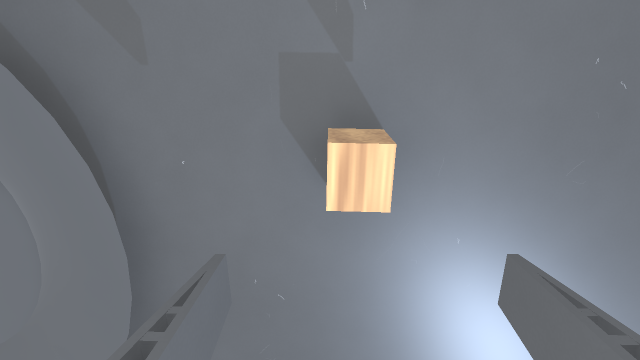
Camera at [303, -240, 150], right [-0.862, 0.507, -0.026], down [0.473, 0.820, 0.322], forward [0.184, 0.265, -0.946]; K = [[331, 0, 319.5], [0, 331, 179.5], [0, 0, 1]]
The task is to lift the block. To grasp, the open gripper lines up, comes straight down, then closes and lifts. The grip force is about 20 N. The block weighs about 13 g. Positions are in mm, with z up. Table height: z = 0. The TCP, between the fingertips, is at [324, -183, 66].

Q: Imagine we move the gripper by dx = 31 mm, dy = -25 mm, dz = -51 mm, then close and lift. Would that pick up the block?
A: No
